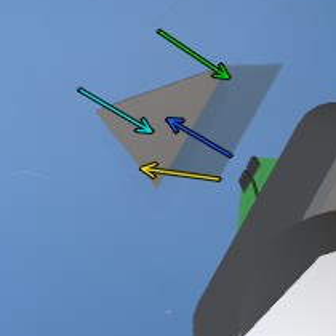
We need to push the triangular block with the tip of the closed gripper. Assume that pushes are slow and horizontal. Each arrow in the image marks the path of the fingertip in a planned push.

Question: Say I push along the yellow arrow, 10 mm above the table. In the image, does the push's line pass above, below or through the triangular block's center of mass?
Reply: Below it

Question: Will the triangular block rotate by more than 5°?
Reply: Yes.
